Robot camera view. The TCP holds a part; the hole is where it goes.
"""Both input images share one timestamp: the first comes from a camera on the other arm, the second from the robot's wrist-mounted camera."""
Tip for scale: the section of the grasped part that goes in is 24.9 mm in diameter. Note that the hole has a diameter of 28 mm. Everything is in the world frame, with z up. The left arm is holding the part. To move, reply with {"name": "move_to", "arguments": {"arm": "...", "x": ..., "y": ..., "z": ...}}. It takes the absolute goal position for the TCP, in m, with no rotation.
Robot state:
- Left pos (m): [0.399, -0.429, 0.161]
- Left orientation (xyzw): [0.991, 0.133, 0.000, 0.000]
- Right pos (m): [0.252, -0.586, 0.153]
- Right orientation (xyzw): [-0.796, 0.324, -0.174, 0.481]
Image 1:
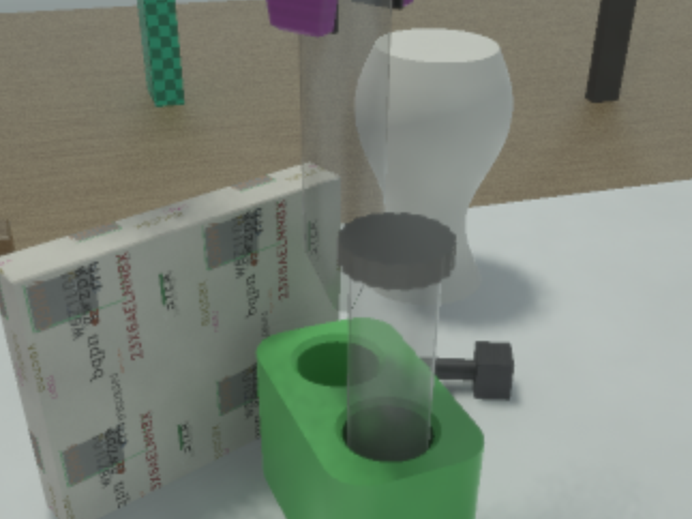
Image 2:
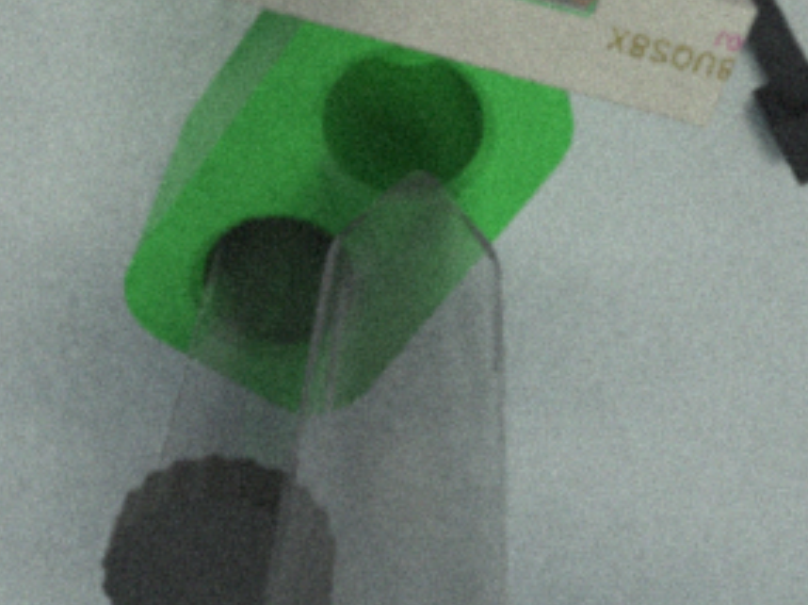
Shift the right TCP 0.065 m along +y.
{"name": "move_to", "arguments": {"arm": "right", "x": 0.252, "y": -0.521, "z": 0.153}}
